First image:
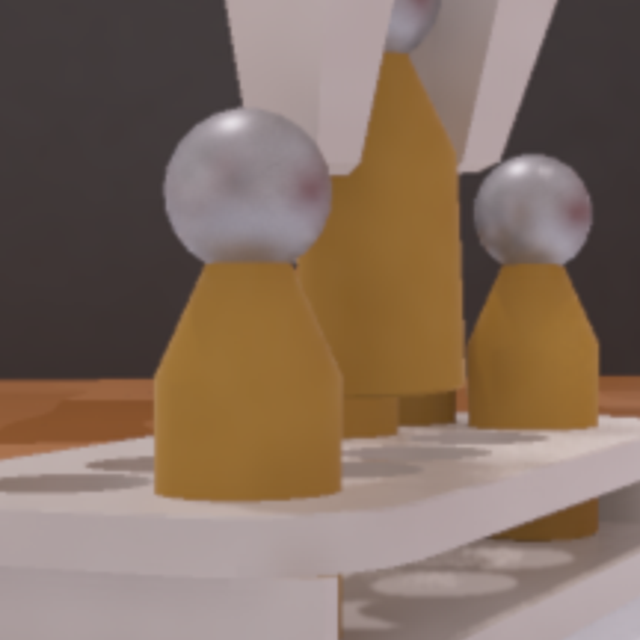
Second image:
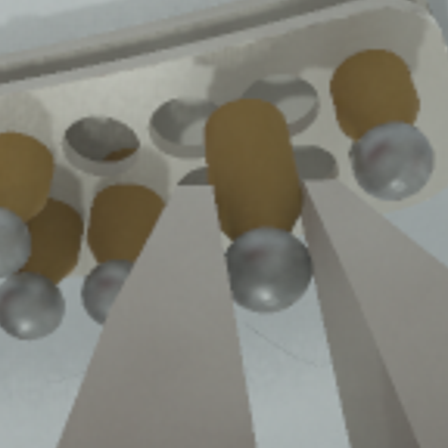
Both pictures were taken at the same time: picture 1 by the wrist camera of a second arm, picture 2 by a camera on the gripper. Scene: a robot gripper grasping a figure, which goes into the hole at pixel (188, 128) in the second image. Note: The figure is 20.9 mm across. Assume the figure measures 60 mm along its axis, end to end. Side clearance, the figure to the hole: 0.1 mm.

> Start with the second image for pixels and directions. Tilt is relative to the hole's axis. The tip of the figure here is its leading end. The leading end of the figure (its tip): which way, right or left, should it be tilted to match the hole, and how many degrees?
Right, 2.9°

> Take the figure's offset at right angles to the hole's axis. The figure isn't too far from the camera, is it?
No, it isn't.

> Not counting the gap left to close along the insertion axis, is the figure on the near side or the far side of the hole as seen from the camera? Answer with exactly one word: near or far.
near

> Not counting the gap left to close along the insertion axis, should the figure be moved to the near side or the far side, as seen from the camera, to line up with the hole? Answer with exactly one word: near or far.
far

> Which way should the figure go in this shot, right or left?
It should go left.
